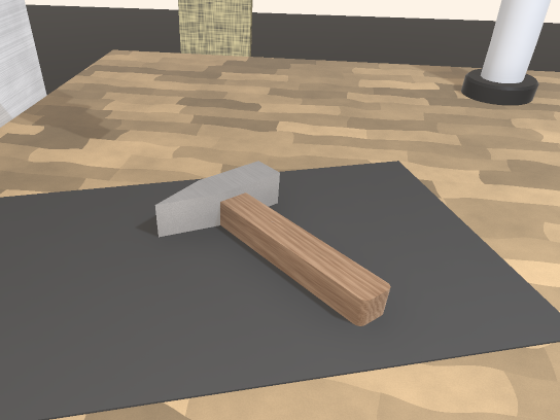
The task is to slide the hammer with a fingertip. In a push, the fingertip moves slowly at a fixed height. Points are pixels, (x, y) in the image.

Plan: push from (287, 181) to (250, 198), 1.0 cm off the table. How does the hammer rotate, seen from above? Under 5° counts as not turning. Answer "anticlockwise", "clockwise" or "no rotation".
no rotation
